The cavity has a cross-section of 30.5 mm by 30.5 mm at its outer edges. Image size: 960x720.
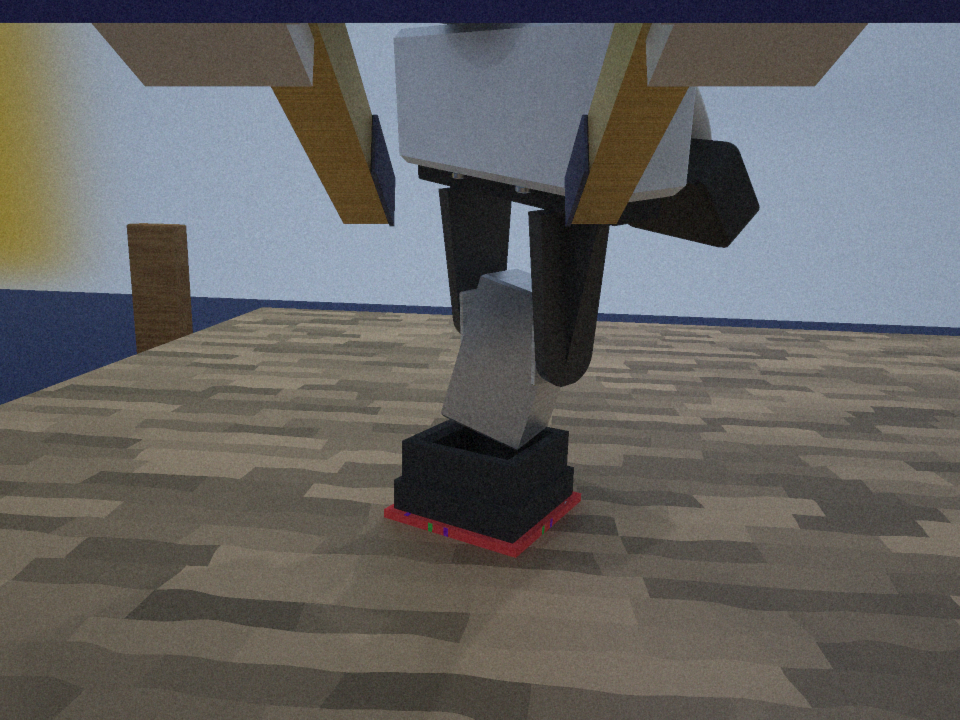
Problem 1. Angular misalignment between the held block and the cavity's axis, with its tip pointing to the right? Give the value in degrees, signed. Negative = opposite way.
-15
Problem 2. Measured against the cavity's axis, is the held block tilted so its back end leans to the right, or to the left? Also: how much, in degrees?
15° right
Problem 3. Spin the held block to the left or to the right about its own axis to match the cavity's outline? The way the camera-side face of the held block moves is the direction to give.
Left
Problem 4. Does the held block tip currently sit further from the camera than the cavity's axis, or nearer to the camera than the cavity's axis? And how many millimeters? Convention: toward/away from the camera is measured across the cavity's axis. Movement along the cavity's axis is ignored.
1.0 mm further
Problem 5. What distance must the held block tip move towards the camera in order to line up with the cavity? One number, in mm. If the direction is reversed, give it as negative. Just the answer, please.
1.0
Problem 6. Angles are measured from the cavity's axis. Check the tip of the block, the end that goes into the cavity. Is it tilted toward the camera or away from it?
Away from it
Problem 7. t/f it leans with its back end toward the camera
true
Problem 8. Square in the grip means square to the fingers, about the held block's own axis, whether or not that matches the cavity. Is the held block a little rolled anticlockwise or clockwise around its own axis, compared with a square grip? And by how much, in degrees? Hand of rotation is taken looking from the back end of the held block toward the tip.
31° anticlockwise
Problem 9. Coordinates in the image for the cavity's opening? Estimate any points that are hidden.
[488, 435]
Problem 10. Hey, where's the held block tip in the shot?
[495, 422]
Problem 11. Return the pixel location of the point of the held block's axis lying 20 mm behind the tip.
[511, 370]
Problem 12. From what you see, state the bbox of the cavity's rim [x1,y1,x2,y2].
[427, 417, 546, 457]
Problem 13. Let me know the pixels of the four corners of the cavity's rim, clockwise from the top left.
[427, 439], [473, 417], [546, 432], [505, 457]
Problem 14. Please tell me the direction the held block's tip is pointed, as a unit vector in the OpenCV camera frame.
[-0.28, 0.91, 0.31]
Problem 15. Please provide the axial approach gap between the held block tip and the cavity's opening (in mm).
4.6
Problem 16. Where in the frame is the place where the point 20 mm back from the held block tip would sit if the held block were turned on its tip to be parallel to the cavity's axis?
[496, 366]
